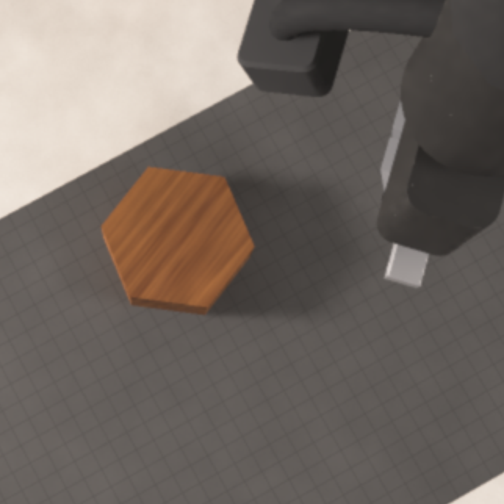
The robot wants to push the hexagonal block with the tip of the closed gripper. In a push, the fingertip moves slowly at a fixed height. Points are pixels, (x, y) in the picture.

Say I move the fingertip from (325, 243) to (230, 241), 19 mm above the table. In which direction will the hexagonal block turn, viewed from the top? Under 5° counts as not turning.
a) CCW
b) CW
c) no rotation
c

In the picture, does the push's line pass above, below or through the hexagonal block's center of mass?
Through it

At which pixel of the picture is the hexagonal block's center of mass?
(177, 242)

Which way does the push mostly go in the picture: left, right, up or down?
left
